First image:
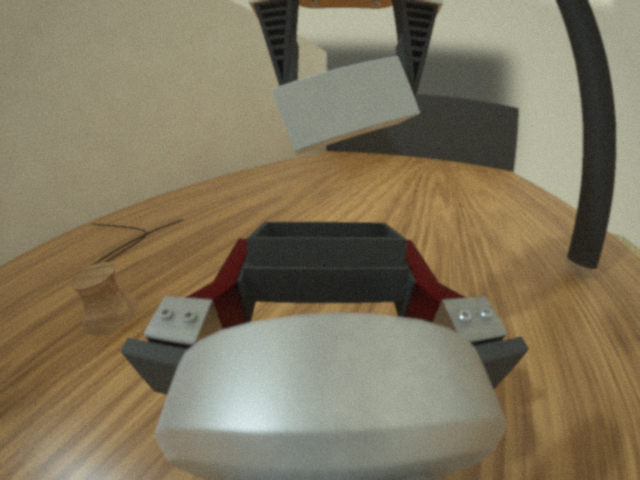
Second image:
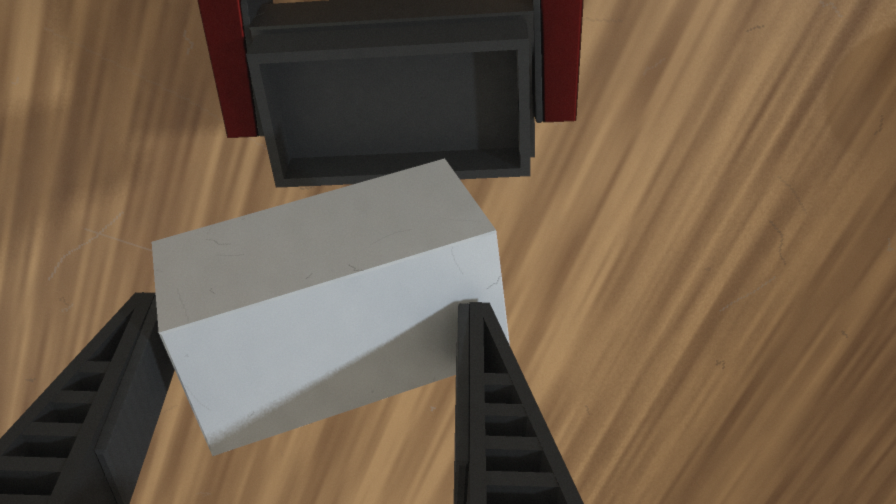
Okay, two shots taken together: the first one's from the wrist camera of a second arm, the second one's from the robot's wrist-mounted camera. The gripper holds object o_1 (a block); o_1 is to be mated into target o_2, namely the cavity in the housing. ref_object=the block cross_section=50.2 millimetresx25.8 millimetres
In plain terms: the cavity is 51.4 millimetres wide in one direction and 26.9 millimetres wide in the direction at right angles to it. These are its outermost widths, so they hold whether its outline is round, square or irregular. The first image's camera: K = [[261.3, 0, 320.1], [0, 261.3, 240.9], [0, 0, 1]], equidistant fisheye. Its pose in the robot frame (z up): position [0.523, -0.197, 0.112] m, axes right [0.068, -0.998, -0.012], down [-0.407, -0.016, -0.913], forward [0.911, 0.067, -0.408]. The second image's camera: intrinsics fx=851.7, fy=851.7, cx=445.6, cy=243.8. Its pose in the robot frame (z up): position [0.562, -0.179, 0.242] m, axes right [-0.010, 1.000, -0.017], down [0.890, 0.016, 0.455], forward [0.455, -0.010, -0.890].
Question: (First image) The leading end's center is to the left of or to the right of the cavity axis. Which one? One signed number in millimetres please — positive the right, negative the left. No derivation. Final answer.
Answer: +10

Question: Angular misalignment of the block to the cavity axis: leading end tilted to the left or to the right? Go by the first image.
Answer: Right

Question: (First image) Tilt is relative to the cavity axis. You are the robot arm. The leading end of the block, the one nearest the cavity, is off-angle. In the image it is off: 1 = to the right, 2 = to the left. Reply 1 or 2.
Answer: 1

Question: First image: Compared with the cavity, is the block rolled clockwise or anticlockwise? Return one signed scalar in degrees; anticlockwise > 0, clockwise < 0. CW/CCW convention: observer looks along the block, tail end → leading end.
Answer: +3

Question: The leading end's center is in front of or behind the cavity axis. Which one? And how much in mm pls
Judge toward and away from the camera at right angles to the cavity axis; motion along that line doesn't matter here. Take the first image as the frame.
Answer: 8 mm behind

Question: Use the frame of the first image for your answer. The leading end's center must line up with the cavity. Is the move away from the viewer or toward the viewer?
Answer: Toward

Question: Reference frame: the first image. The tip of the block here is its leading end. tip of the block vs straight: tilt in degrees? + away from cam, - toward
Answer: +4°

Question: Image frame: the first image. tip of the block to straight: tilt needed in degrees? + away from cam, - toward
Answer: -4°

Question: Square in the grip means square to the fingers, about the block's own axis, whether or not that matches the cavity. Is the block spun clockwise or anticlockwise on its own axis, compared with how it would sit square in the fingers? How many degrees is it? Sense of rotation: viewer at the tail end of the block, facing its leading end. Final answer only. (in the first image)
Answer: 9° anticlockwise
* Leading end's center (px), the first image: (353, 134)
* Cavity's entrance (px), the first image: (326, 228)
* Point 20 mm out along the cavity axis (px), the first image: (326, 177)
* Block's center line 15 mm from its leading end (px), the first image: (341, 101)
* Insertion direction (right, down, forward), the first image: [-0.01, 0.97, 0.26]
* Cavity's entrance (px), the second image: (394, 117)
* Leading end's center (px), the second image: (319, 259)
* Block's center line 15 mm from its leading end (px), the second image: (337, 308)
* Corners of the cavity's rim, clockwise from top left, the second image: (258, 63), (517, 49), (520, 168), (283, 179)
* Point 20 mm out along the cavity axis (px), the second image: (386, 168)
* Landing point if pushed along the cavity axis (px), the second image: (346, 150)
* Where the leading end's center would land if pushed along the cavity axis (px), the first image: (351, 225)
